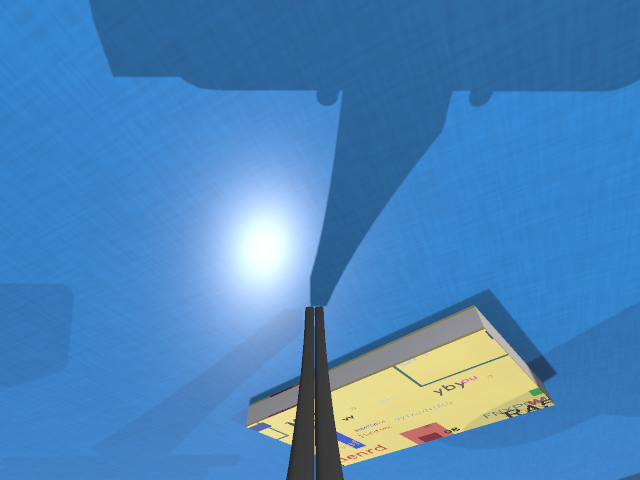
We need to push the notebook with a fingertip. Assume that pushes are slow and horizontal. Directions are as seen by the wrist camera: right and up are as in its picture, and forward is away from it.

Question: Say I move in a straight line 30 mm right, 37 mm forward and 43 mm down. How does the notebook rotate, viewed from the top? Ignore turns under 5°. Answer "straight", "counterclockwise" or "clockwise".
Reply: straight

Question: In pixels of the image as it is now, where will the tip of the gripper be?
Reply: (378, 390)
